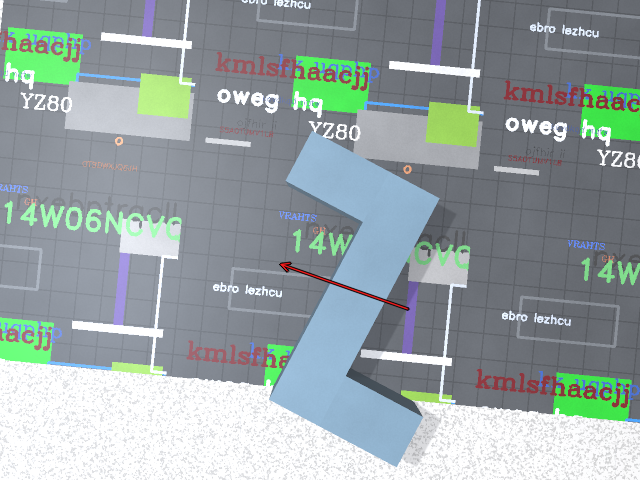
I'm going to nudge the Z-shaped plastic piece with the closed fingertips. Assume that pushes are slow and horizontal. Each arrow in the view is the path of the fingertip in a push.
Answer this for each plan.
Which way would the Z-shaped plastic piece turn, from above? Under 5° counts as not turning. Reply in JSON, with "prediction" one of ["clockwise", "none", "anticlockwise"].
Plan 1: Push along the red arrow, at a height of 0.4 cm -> {"prediction": "anticlockwise"}
